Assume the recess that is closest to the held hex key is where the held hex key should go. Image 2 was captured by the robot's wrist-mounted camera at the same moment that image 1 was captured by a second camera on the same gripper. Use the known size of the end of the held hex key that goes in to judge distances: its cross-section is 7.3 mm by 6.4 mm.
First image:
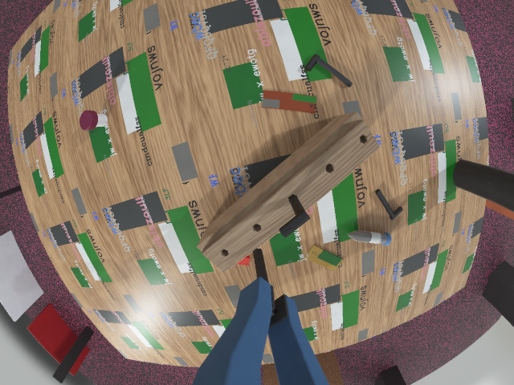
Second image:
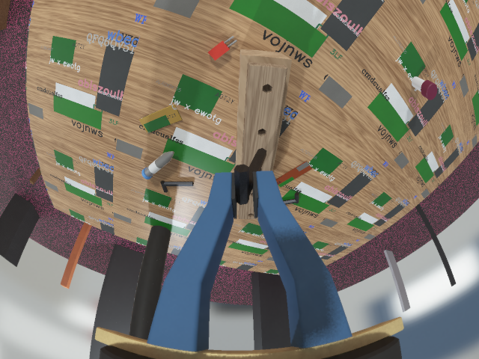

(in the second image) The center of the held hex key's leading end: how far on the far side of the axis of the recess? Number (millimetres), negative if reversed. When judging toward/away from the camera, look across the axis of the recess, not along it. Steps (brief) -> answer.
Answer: The second image: leading end at (262, 152), recess at (262, 132)
The first image: leading end at (257, 250), recess at (256, 227)
Let g be the gap along the axis, d the offset away from the second image's camera, and s the offset to the right in the second image
s ≈ -2.6 mm
In the second image it looks 13.5 mm out along the axis: 0.51 g + 0.86 d + 0.01 s = 13.5
In the first image it looks 16.7 mm out along the axis: 0.43 g - 0.76 d - 0.49 s = 16.7
Solving: g = 31.1 mm, d = -2.7 mm
=> -2.7
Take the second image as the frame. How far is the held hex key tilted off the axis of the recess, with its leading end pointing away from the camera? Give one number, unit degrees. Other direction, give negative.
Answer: 10
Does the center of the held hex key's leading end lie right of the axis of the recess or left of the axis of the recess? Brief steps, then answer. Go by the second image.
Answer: Leading end at (262, 152), recess at (262, 132)
Gap along the axis ≈ 30.9 mm
Pushed straight in, it lands at (258, 130)
Its miss has a component of 3.1 px left
Scale that way ≈ 1.19 px/mm
Offset = 3.1 / 1.19 = 2.6 mm
=> Left
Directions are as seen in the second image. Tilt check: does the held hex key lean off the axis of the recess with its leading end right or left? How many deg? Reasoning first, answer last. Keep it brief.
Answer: Leading end at (262, 152)
50 mm back along its center line: (240, 198)
If it were straight, that would be at (271, 208)
The difference has a component of 27.4 px left
At about 1.94 px/mm, that's 27.4 / 1.94 = 14.1 mm
Its rear end leans asin(14.1 / 50) = 16° that way, so its leading end points right
=> 16° right
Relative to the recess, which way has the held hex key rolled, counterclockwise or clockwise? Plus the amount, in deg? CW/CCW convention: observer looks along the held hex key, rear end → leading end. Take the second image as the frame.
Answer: Unclear from this view: probably between 7° clockwise and 23° counterclockwise. A closer look or another angle would help.
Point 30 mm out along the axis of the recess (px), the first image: (256, 245)
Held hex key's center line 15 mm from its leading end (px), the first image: (260, 267)
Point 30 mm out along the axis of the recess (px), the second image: (266, 153)
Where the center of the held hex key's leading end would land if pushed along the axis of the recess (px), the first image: (257, 231)
